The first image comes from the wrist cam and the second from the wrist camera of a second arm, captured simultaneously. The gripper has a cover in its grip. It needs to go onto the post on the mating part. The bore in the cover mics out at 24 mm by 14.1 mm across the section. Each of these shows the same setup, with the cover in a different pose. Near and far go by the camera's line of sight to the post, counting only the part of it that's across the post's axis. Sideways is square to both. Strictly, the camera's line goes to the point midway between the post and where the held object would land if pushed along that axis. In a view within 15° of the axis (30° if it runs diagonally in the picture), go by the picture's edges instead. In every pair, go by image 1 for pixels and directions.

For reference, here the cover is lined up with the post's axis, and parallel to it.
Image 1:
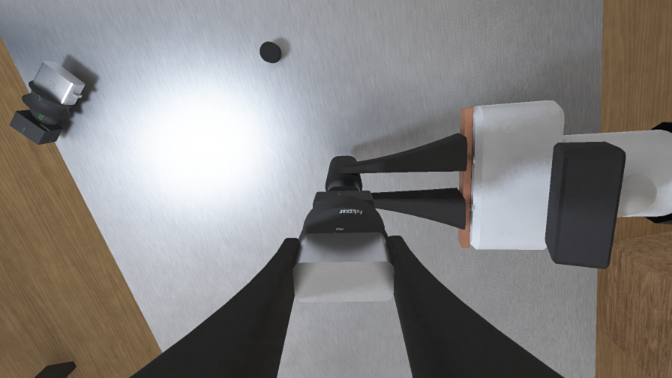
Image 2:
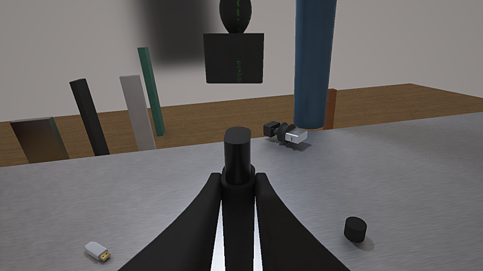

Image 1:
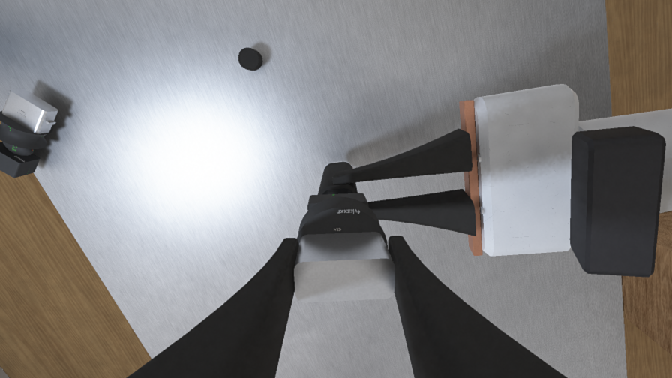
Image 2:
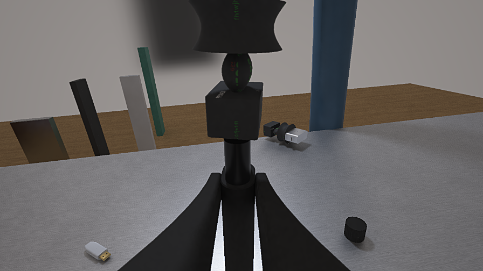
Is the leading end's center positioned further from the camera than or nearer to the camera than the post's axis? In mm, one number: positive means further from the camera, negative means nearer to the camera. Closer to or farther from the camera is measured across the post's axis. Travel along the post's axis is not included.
0.1

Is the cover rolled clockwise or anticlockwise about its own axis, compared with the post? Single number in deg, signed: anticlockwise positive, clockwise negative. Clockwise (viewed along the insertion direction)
-5

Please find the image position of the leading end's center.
(337, 212)

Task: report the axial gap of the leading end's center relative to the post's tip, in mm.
5.5 mm

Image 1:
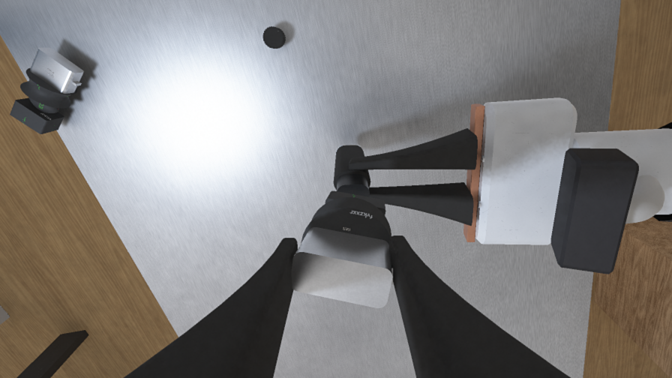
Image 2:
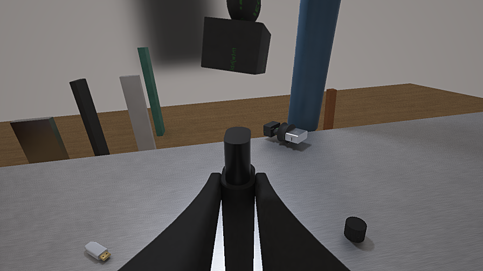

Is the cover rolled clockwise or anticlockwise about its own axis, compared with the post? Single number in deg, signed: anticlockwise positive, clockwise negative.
-10

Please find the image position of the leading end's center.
(354, 213)

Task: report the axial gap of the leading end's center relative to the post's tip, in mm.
32.9 mm

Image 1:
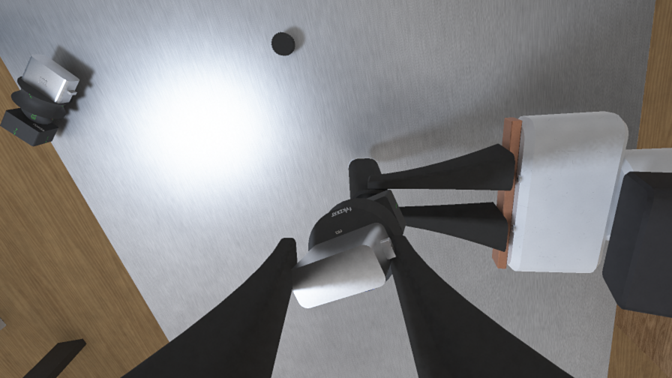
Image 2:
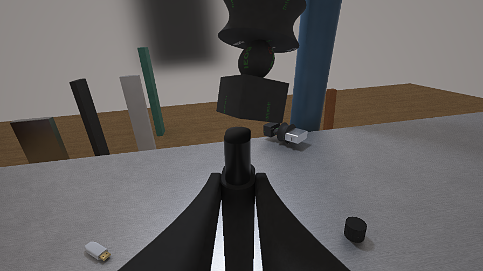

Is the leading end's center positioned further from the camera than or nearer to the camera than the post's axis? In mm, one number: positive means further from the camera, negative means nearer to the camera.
-4.8

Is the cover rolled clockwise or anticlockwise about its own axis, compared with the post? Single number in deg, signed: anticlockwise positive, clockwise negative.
26

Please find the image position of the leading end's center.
(373, 216)

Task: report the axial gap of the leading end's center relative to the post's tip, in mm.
9.4 mm

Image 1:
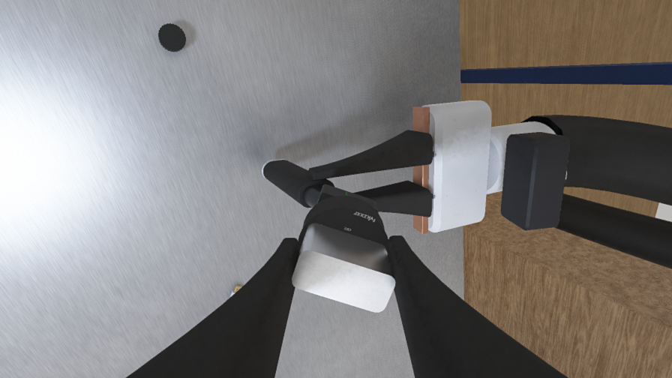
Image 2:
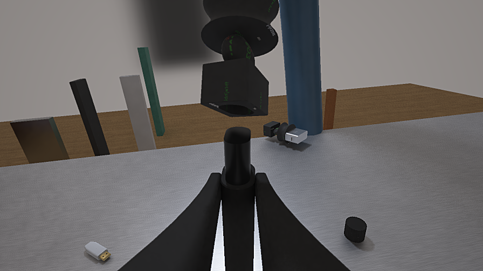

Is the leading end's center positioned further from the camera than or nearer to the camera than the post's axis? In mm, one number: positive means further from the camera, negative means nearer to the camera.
0.1

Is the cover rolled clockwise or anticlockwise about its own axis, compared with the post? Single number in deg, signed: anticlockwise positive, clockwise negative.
-20

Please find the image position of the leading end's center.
(343, 209)

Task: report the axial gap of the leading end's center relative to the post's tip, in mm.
13.4 mm
